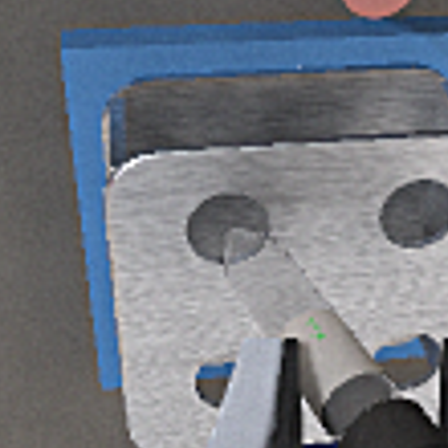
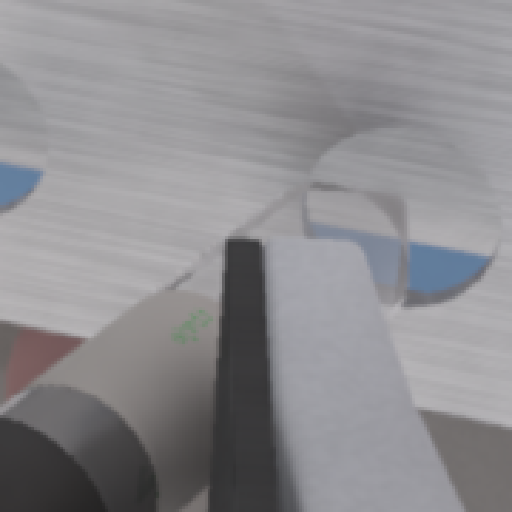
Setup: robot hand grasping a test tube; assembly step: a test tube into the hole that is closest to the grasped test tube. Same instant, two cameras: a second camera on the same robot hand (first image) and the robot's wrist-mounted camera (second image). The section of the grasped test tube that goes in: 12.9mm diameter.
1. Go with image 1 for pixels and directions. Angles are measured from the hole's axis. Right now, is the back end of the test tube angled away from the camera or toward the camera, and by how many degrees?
Away from the camera, 3.2 degrees

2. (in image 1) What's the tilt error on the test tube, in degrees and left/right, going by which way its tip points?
15.1° left

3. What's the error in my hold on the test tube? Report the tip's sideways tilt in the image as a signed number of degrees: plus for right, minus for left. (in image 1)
-15.1°

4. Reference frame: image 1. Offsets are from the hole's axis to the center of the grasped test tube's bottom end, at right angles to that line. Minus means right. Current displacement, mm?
-0.7 mm

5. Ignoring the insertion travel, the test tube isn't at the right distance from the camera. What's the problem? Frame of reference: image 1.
It's too far from the camera.
